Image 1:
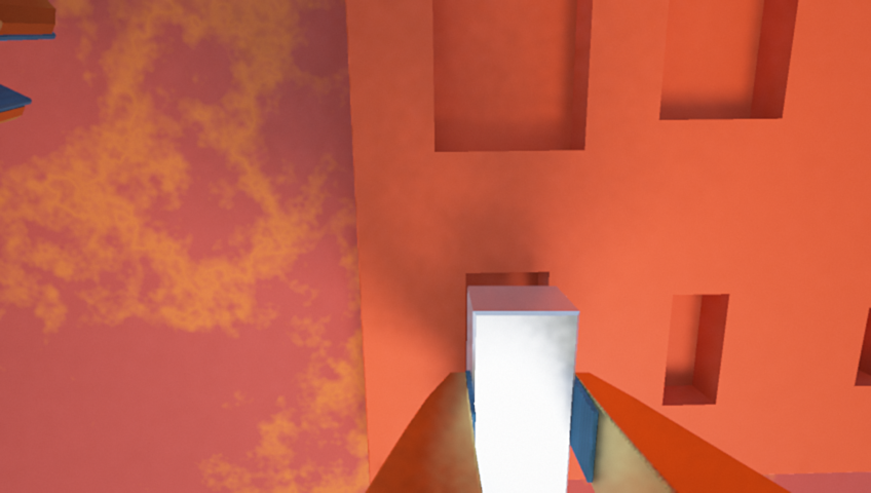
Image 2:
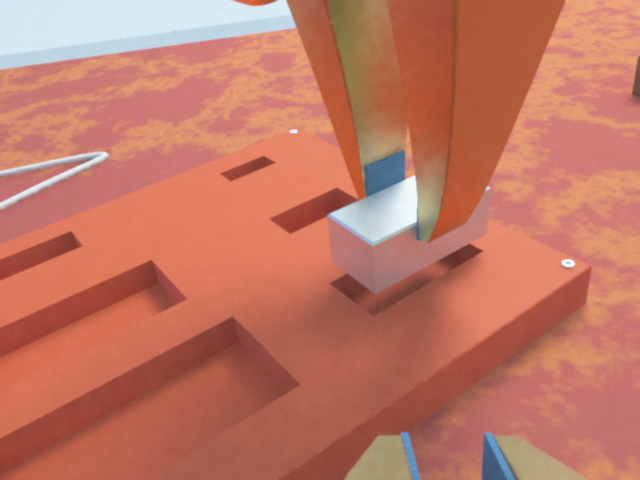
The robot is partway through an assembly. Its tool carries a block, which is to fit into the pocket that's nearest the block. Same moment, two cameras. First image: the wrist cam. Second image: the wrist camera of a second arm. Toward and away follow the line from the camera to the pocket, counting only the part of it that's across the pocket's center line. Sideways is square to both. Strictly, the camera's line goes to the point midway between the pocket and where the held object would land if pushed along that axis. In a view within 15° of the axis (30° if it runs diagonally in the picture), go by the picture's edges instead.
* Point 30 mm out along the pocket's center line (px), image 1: [530, 413]
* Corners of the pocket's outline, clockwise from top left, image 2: [329, 283], [435, 225], [483, 250], [373, 316]
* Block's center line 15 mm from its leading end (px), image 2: [410, 213]
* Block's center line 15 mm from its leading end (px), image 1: [518, 401]
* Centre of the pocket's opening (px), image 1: [506, 355]
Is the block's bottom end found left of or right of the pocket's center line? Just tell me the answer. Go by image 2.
Right
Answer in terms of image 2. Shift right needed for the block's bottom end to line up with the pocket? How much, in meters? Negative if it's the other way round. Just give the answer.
-0.001
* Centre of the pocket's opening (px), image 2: [407, 266]
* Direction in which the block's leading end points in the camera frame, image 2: [0.09, 0.83, 0.56]
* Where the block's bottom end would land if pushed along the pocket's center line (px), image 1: [503, 358]
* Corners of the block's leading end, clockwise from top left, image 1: [470, 287], [552, 287], [543, 447], [468, 447]
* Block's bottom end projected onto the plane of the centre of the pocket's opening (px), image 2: [411, 266]
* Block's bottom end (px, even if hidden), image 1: [508, 371]
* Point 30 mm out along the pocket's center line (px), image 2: [403, 195]
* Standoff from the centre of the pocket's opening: 0.008 m
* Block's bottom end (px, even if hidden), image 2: [410, 249]
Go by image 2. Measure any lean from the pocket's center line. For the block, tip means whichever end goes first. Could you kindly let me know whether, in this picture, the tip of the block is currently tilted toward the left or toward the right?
The tip is tilted toward the left.
